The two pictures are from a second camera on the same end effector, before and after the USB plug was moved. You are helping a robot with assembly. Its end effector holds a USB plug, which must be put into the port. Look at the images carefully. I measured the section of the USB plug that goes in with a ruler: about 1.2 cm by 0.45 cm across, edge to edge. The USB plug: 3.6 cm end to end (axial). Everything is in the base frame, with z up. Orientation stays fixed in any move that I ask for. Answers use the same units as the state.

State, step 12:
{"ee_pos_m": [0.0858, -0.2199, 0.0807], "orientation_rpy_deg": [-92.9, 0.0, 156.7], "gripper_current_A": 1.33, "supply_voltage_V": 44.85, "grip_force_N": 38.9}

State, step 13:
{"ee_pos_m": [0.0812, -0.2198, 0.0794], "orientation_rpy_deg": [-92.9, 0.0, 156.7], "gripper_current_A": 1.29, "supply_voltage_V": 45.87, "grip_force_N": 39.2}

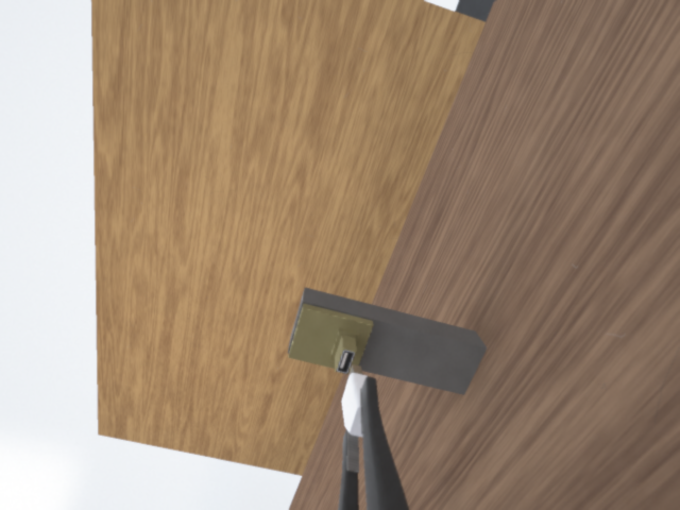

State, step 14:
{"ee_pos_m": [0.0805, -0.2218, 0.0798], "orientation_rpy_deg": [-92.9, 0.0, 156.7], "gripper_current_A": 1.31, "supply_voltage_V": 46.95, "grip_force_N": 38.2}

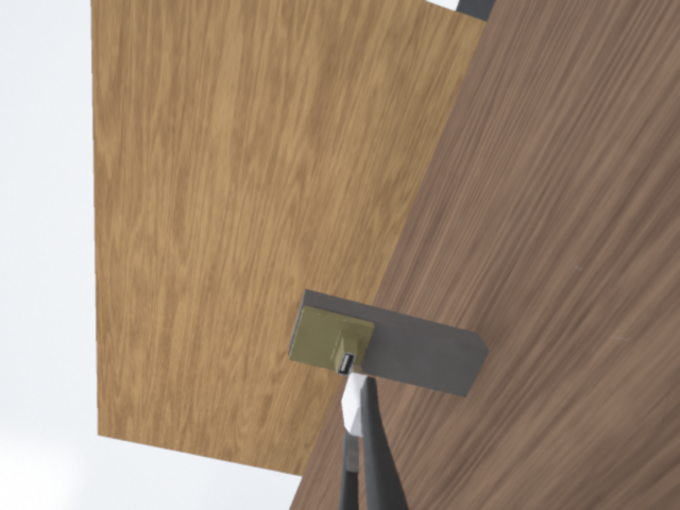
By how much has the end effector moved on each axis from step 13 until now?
[-0.0007, -0.0020, 0.0004]
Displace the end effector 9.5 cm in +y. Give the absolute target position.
[0.0805, -0.1268, 0.0798]
